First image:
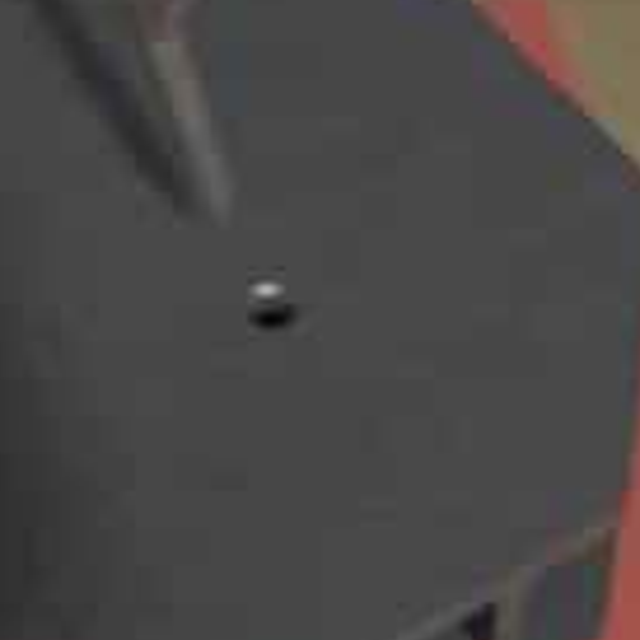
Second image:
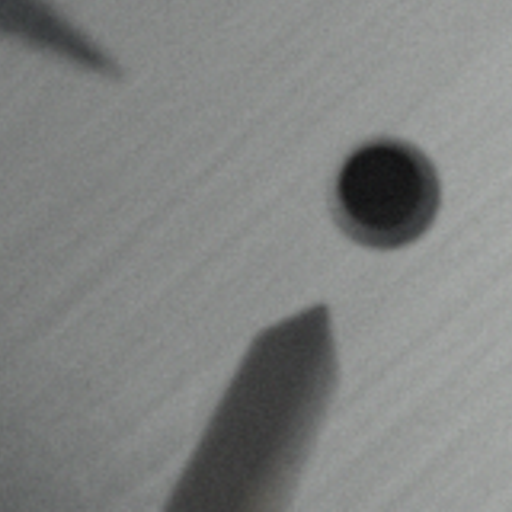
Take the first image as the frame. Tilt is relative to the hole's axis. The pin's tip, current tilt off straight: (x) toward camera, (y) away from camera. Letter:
x
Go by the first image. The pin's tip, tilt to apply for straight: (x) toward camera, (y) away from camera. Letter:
y
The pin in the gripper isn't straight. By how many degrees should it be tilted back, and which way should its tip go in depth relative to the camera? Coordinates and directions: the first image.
13°, tip away from the camera
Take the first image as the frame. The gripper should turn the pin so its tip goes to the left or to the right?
So the tip goes to the left.
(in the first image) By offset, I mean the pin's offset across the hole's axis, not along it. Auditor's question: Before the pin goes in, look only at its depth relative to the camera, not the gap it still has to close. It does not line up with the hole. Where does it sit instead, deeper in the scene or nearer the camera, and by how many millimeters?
Deeper in the scene, 1.2 mm
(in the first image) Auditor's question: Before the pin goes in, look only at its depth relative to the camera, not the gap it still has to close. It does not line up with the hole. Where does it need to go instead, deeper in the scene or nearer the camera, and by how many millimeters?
Nearer the camera, 1.2 mm
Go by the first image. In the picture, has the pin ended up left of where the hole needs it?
Yes
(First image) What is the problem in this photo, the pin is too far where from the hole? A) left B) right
A
